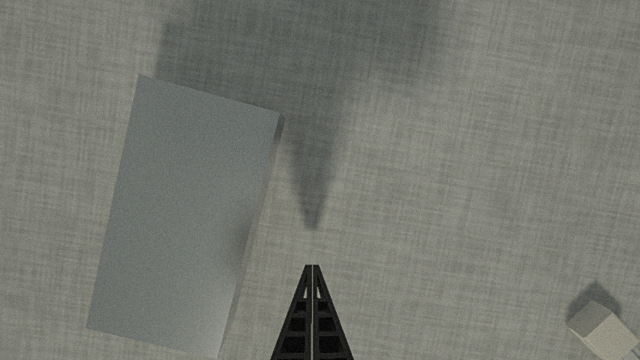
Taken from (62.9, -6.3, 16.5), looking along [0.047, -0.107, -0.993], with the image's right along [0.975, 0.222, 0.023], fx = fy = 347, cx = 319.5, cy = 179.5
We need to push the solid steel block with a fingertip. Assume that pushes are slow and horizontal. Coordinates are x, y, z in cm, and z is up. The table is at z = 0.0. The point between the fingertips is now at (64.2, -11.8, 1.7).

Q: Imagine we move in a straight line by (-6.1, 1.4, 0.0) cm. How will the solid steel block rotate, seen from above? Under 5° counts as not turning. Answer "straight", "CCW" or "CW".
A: straight

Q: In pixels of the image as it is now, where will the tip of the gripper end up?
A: (178, 209)

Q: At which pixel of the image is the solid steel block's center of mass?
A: (193, 215)

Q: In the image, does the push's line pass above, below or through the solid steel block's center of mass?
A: Through it
